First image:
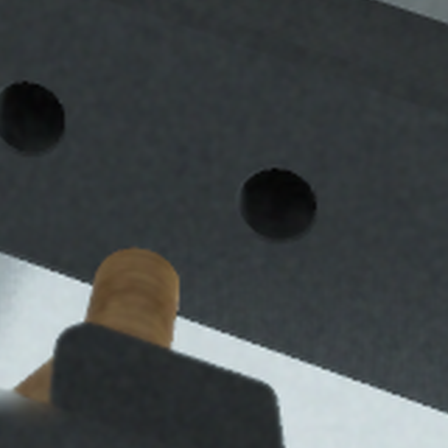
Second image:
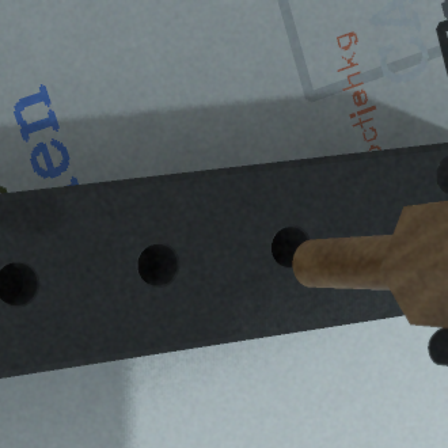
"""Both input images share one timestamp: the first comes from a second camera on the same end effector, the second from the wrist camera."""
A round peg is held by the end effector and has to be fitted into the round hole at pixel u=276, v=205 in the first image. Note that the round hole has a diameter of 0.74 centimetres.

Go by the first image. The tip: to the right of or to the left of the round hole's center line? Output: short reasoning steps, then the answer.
Tip at (138, 280), round hole at (276, 205)
Gap along the axis ≈ 19.3 mm
Pushed straight in, it lands at (179, 190)
Its miss has a component of 96.8 px left
Scale that way ≈ 10.51 px/mm
Offset = 96.8 / 10.51 = 9.2 mm
Answer: left
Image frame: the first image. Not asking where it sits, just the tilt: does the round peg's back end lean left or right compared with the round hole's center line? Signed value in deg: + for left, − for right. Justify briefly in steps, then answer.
Tip at (138, 280)
10 mm back along its center line: (125, 345)
If it were straight, that would be at (111, 339)
The difference has a component of 15.3 px right
At about 13.02 px/mm, that's 15.3 / 13.02 = 1.2 mm
Its back end leans asin(1.2 / 10) = 7° that way, so its tip points left
Answer: -7
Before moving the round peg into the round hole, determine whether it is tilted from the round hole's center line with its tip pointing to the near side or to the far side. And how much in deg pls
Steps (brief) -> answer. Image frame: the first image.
If it were straight, the round peg would be seen about 30° from end-on
It's seen about 30° from end-on
Its back end leans 30 - 30 = 0°
Answer: 0 deg
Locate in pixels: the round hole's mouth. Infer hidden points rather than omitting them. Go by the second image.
(291, 247)
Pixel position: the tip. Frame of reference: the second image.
(308, 263)
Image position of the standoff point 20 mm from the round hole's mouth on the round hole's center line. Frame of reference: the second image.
(366, 243)
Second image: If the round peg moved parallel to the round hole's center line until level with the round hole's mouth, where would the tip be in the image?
(244, 263)
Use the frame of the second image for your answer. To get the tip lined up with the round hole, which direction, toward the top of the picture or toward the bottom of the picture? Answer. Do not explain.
up
